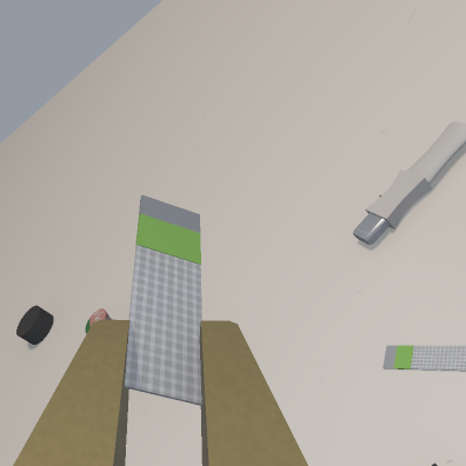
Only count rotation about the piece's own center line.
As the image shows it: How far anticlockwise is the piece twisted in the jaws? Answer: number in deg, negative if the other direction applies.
-23
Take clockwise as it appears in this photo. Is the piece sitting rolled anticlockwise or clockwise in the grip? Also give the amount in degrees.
Clockwise, 23°
